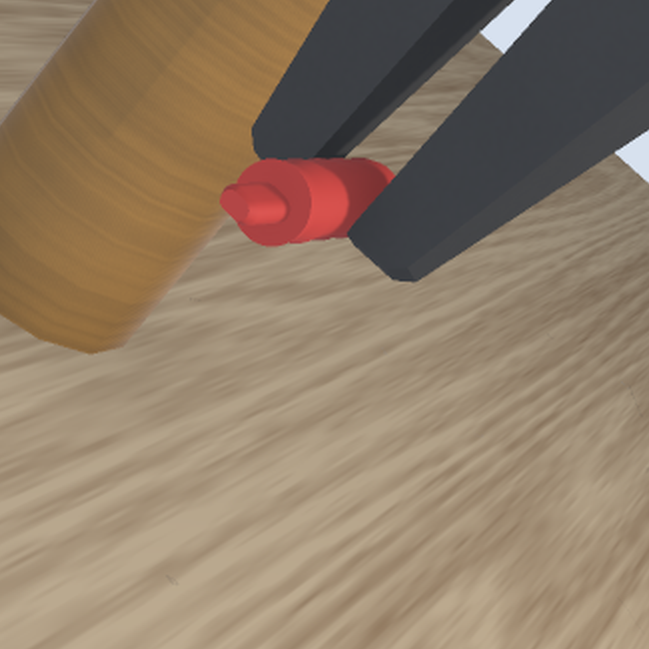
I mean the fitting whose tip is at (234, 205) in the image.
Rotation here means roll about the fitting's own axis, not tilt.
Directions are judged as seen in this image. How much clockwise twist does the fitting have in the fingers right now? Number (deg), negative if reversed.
+4

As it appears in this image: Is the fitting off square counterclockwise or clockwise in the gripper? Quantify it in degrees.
Clockwise, 4°
